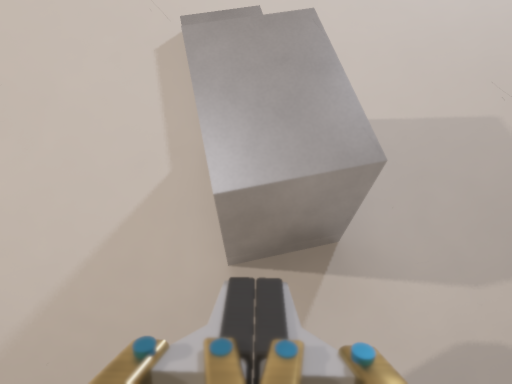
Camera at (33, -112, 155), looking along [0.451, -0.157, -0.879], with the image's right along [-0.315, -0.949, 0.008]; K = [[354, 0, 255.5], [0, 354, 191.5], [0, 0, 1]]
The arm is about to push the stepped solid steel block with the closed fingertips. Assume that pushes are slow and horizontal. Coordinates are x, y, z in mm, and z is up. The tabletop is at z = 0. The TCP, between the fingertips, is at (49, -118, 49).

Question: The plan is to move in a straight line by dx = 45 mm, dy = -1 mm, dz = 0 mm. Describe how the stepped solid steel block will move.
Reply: It slides, and turns clockwise by about 10° (seen from above).
